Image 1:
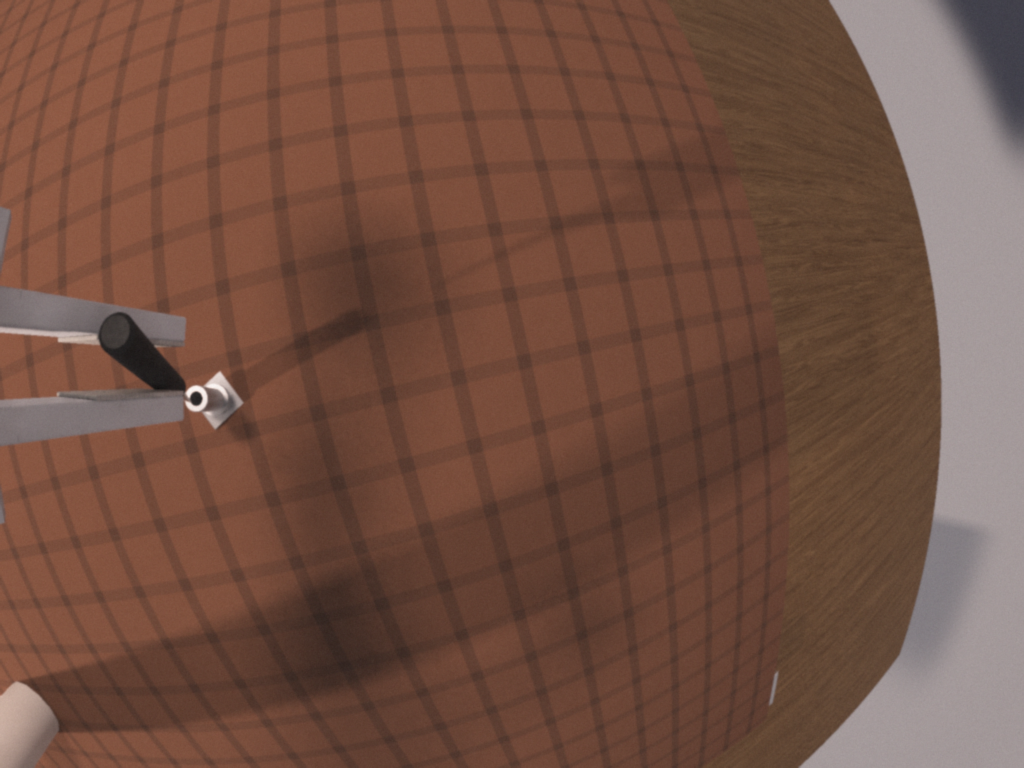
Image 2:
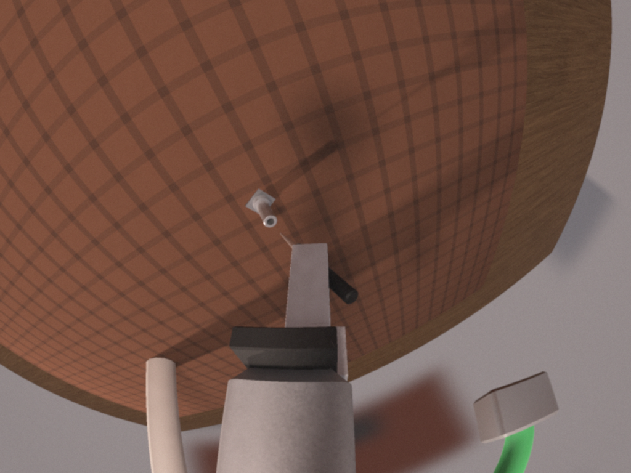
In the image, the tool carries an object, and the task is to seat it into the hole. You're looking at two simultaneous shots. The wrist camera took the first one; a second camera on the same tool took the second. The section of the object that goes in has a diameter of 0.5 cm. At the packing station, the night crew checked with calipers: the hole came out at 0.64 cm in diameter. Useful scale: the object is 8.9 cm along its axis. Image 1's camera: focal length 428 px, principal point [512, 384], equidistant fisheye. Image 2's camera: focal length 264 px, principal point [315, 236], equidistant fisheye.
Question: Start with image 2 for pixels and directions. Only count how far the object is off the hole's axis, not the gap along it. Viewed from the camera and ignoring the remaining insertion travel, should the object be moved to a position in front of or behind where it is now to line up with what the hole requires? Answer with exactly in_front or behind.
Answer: in_front

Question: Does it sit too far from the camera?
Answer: Yes.

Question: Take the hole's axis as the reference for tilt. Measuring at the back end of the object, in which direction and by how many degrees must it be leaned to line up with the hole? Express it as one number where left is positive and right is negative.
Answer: +9.7°

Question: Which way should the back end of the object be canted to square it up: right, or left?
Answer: It should be canted left.

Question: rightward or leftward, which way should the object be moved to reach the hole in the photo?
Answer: leftward

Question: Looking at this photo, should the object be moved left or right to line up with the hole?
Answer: It should be moved left.

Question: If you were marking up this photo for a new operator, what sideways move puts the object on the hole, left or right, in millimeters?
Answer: Left, 2.4 mm

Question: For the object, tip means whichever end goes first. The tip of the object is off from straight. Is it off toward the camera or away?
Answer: away

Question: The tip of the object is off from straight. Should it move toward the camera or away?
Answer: toward

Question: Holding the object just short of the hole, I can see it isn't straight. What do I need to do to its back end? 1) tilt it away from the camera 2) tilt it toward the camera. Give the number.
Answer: 1
